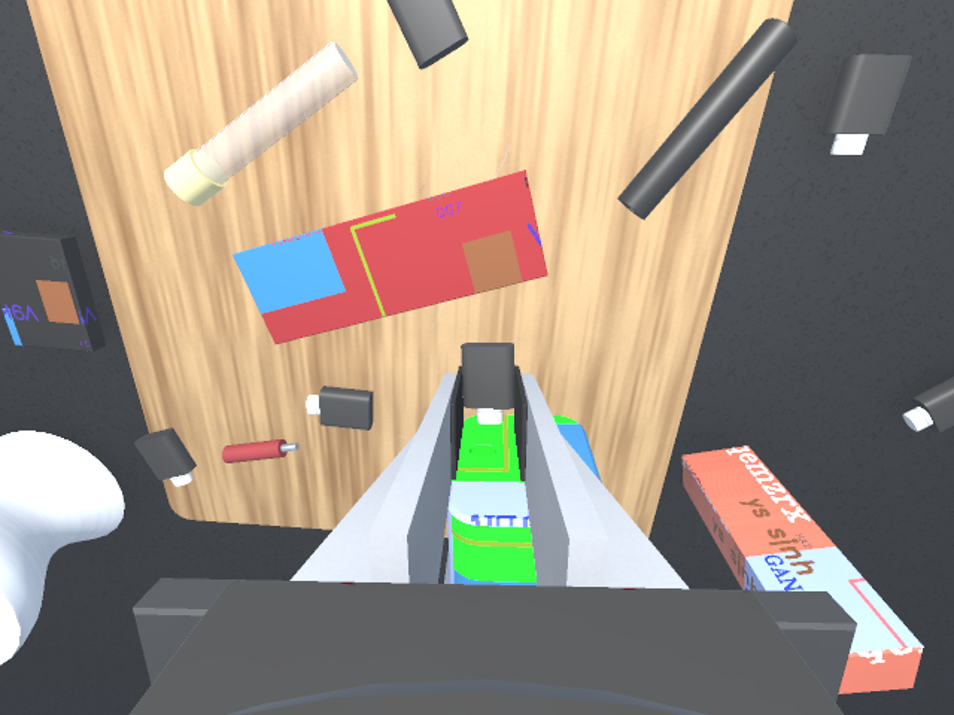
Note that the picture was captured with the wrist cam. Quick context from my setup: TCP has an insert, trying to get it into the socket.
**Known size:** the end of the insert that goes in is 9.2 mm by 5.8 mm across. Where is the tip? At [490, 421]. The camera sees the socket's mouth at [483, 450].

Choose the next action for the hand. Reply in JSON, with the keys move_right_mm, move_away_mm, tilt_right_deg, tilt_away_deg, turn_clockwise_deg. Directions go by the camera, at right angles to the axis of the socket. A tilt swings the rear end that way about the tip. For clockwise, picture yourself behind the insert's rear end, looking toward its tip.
{"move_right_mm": -2.5, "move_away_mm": -6.0, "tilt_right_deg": 2, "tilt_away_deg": -11, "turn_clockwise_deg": -9}
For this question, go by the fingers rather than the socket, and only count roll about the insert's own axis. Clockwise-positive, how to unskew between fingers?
-10°
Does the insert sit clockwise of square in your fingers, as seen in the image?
Yes
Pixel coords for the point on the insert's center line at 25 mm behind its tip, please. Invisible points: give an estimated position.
[487, 352]
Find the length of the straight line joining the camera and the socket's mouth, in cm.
16.0 cm
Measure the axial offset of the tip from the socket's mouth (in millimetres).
8 mm
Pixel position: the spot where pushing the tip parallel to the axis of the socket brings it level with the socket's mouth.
[490, 440]
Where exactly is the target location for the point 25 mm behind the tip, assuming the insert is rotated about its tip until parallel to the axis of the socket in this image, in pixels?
[490, 356]
